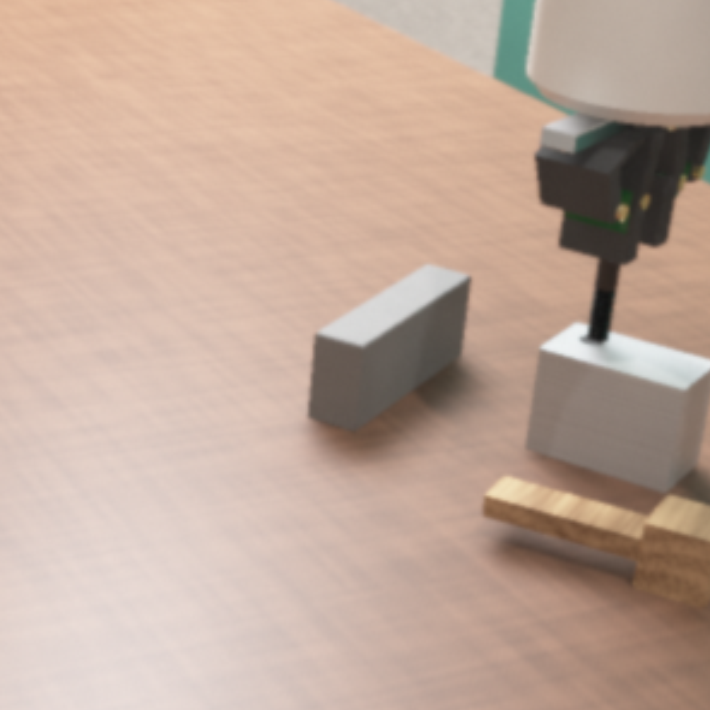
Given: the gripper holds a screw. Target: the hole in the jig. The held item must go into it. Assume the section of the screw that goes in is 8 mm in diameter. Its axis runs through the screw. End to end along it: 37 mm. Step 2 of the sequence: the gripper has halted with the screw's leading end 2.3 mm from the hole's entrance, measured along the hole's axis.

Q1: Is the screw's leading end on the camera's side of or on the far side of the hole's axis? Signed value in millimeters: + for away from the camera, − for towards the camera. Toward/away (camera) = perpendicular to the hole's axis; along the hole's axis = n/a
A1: -3.4
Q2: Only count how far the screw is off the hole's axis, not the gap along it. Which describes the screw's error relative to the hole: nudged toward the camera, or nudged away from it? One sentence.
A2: It's nudged toward the camera.
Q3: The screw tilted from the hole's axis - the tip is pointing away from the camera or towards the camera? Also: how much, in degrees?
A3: 0°
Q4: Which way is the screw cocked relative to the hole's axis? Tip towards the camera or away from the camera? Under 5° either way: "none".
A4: none
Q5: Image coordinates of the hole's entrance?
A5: [592, 340]
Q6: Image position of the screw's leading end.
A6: [597, 338]
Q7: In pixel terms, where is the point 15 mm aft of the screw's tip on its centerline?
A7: [604, 296]
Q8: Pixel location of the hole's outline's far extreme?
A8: [592, 335]
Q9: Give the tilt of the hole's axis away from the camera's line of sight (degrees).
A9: 69
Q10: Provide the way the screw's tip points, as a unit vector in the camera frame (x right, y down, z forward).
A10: [-0.06, 0.88, 0.47]
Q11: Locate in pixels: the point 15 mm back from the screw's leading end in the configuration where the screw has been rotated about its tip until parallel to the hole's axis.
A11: [604, 296]
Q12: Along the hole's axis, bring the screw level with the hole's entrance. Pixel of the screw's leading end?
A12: [596, 344]
